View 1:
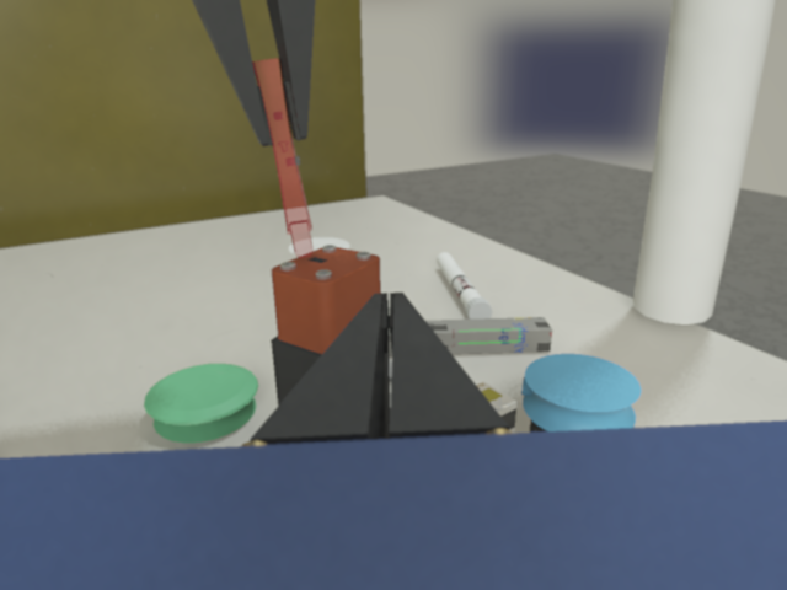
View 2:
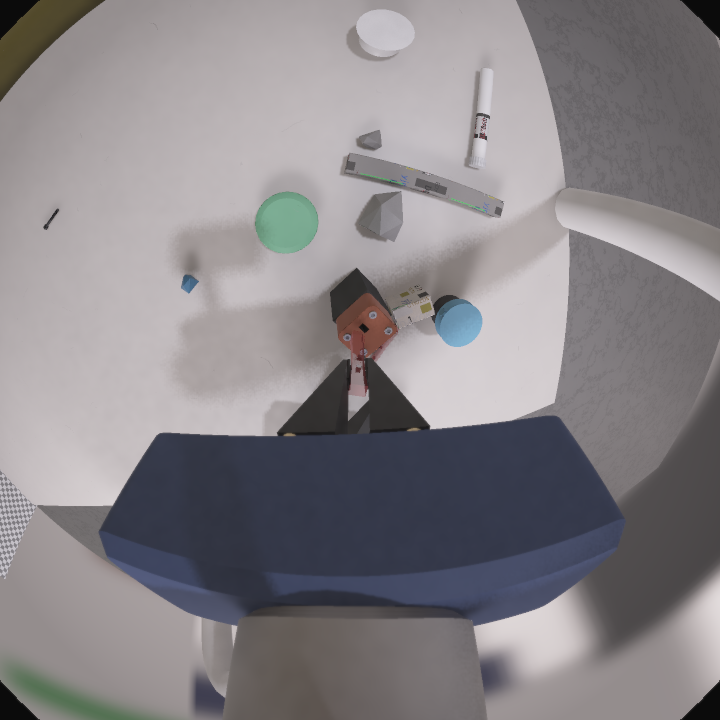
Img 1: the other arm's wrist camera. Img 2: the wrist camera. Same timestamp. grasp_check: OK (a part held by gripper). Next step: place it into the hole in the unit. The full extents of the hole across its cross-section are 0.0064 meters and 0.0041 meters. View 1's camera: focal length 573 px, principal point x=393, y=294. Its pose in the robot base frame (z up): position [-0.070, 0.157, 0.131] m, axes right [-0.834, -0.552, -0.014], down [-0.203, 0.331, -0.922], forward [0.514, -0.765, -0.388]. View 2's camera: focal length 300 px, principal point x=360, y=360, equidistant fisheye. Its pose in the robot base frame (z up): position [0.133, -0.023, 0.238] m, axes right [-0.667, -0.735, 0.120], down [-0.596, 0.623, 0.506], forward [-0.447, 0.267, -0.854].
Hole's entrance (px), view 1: x=317, y=260
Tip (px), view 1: x=305, y=256
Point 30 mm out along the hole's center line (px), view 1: x=312, y=174
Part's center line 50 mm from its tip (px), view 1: x=275, y=105
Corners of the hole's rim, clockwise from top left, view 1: x=307, y=260, x=314, y=256, x=328, y=260, x=321, y=263
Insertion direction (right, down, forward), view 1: [0.01, 0.92, 0.39]
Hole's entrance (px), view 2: x=363, y=328
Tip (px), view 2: x=357, y=333
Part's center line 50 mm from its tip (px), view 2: x=357, y=374
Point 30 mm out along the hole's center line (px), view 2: x=371, y=350
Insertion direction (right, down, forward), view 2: [-0.12, -0.51, 0.85]
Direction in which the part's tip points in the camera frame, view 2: [-0.01, -0.49, 0.87]
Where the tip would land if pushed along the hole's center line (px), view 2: x=356, y=331
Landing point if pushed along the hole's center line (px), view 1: x=305, y=263
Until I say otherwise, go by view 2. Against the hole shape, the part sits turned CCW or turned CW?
CCW
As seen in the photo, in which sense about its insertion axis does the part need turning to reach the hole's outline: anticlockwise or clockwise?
clockwise
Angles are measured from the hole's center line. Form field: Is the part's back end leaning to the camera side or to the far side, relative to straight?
The back end leans 3° to the camera side.
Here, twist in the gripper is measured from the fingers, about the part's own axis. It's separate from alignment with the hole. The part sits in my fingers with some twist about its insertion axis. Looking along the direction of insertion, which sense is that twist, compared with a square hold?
Clockwise
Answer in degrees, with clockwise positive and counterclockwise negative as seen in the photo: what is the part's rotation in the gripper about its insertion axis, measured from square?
+14°
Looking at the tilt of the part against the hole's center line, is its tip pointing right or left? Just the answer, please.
Right
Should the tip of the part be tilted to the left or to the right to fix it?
The tip should be tilted to the left.
